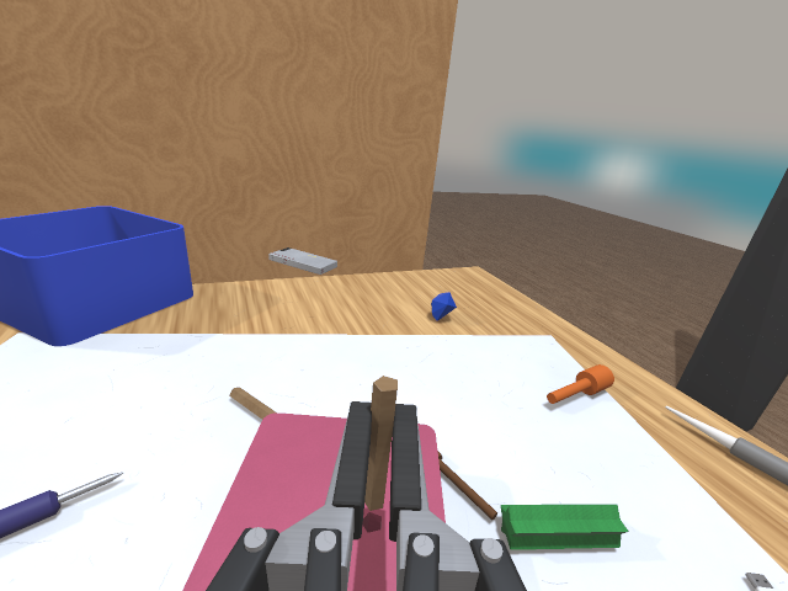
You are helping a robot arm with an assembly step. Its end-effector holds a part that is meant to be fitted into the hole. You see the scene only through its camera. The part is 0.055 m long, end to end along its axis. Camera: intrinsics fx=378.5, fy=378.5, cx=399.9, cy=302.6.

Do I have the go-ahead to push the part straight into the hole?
Yes. It's lined up and straight, so push it straight in.

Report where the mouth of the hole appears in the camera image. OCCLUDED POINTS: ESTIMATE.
(372, 522)

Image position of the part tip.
(374, 501)

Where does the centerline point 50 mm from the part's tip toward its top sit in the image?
(385, 395)

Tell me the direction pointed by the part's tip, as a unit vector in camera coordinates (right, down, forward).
[-0.10, 0.90, 0.43]

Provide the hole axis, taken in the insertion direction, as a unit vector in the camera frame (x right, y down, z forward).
[-0.10, 0.90, 0.43]

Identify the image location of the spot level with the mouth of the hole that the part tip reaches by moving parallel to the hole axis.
(372, 522)

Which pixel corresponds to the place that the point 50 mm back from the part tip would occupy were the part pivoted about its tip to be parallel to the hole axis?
(385, 395)

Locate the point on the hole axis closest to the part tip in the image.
(374, 501)
